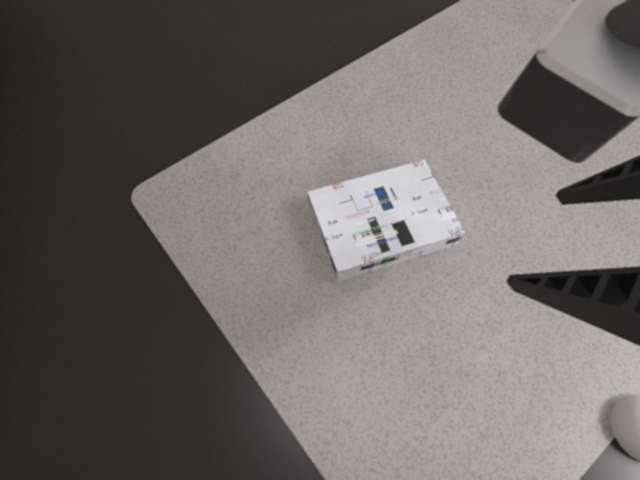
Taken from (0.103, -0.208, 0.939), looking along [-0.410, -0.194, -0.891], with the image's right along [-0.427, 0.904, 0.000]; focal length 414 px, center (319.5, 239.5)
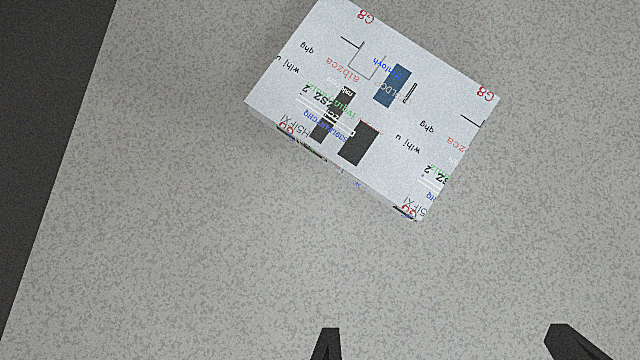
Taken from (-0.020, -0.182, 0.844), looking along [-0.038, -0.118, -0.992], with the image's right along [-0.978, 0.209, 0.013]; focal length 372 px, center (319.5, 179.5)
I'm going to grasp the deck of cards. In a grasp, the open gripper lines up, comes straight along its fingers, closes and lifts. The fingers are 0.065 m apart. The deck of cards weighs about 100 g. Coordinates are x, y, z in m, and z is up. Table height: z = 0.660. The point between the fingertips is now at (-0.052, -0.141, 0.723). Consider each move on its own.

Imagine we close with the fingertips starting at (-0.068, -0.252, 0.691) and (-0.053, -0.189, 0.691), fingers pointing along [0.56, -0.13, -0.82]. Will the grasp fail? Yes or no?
Yes

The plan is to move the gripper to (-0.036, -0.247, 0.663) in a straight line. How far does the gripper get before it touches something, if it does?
About 0.086 m
